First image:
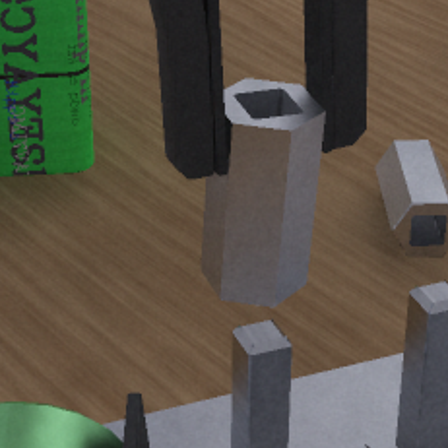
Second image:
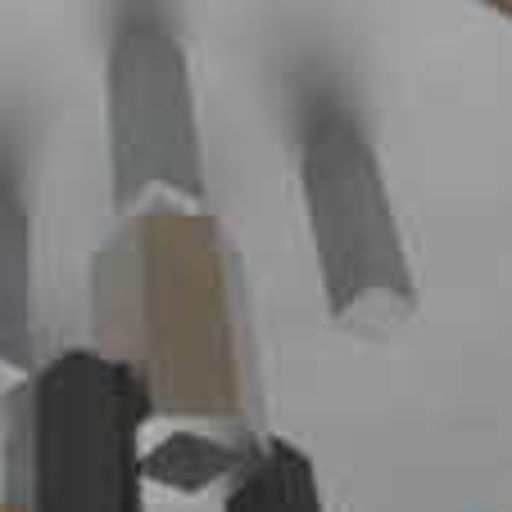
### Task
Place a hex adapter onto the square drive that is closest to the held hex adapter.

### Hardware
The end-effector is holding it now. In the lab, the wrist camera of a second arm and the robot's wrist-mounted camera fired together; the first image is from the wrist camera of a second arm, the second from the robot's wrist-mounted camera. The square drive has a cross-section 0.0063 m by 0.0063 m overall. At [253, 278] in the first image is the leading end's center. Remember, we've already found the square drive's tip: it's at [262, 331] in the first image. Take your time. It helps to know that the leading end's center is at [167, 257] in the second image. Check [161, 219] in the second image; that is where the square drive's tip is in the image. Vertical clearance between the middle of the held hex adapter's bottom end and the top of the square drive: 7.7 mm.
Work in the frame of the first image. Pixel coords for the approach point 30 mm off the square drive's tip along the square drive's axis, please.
[267, 128]
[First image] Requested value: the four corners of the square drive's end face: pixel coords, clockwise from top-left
[236, 325], [272, 317], [288, 337], [251, 346]
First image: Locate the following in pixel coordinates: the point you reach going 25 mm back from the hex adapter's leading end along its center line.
[267, 108]
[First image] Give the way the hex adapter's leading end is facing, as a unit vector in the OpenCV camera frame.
[-0.08, 0.82, 0.56]
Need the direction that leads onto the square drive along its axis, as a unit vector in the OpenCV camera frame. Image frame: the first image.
[-0.03, 0.84, 0.54]
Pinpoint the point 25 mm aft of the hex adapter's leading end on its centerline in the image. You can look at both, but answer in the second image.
[185, 456]
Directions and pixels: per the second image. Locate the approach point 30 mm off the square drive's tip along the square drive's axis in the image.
[182, 434]
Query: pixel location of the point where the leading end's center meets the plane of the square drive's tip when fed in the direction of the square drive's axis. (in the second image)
[162, 207]
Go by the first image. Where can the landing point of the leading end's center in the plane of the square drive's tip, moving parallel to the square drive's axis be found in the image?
[252, 327]
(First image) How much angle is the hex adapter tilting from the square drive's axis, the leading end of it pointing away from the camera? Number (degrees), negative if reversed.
2
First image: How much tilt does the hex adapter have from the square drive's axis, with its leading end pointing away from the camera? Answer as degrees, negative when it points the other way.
2
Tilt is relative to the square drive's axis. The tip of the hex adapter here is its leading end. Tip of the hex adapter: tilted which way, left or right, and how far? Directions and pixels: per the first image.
3° to the left
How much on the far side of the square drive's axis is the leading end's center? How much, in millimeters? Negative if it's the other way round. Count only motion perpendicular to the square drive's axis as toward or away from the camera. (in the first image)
0.8
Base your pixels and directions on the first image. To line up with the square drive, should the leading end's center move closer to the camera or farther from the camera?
closer
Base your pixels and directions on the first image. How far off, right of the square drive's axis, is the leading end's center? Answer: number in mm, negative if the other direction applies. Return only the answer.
-1.3
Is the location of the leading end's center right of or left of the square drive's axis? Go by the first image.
left
